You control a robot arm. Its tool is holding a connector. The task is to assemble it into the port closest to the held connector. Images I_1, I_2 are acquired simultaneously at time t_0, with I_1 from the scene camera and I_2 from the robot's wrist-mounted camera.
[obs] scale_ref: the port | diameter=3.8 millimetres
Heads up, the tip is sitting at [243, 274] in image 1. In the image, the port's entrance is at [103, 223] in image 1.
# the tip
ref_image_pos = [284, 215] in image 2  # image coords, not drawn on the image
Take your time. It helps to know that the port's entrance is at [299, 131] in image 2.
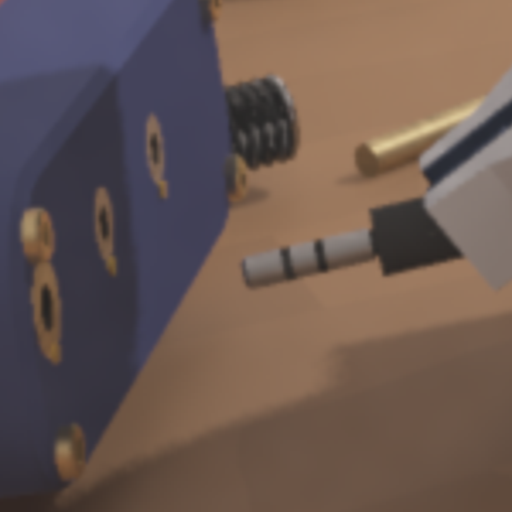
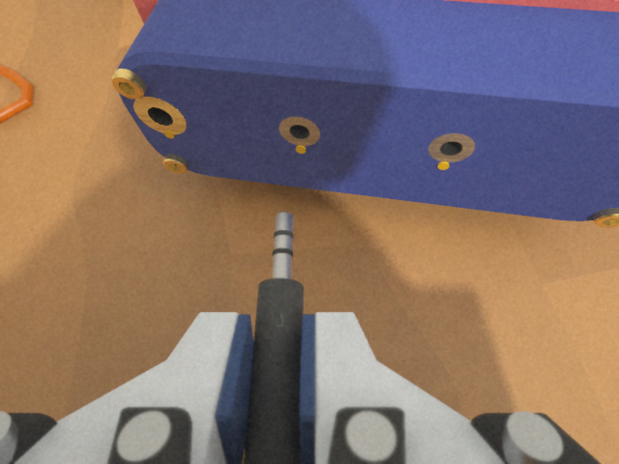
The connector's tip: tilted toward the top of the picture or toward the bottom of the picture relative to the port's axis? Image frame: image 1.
down
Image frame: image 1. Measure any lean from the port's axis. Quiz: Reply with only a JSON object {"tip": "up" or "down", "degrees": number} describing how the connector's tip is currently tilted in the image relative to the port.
{"tip": "down", "degrees": 7}
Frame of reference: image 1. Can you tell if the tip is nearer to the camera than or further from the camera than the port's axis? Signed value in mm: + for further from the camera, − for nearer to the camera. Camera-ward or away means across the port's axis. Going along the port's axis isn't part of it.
+1.4
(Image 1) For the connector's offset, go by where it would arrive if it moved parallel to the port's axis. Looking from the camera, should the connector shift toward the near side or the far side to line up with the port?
Near side
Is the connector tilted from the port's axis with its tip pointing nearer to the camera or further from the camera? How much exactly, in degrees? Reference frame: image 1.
8° nearer
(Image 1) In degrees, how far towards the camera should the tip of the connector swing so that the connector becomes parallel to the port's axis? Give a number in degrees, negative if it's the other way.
-8
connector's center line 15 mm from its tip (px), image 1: [385, 240]
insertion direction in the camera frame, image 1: [-0.99, 0.11, 0.00]
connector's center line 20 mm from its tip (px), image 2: [279, 323]
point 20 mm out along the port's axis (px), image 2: [276, 228]
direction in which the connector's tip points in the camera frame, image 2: [0.00, -0.85, 0.53]
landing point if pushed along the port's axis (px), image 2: [298, 155]
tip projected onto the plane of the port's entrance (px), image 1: [112, 289]
